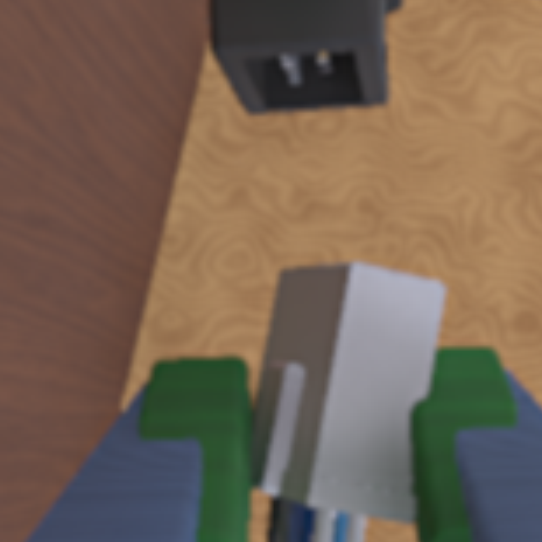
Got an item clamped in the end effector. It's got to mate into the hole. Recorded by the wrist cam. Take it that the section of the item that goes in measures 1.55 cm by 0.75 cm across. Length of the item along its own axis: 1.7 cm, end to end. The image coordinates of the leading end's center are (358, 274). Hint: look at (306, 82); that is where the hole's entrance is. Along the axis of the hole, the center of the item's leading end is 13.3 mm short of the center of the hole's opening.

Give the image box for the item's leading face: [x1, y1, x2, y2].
[279, 260, 446, 286]

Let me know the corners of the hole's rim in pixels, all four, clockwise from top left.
(240, 59), (354, 50), (365, 103), (265, 110)

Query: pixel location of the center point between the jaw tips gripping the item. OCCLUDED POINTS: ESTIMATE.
(325, 408)

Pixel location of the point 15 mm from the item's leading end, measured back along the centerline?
(322, 469)

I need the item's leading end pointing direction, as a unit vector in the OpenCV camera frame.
[0.20, -0.96, 0.17]

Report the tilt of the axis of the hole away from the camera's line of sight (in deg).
76 degrees

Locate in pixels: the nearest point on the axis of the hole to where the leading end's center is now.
(315, 262)

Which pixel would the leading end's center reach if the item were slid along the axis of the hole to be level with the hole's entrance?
(349, 106)

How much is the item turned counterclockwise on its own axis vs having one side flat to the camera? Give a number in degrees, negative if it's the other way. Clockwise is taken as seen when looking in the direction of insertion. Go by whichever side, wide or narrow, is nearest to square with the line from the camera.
-22

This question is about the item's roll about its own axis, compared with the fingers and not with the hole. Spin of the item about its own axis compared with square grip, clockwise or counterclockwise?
Clockwise

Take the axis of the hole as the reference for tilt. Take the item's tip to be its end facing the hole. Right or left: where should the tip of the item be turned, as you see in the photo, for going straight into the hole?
left

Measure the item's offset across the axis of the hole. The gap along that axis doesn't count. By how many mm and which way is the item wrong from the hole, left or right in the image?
3.1 mm right

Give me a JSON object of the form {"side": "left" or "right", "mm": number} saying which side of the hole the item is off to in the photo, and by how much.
{"side": "right", "mm": 3.1}

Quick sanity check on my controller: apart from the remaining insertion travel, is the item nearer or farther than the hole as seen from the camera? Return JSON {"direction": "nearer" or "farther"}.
{"direction": "farther"}

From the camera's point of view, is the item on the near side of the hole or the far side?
The far side.

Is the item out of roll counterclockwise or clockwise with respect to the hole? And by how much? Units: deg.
Clockwise, 26 degrees

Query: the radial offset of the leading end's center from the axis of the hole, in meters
0.0090 m
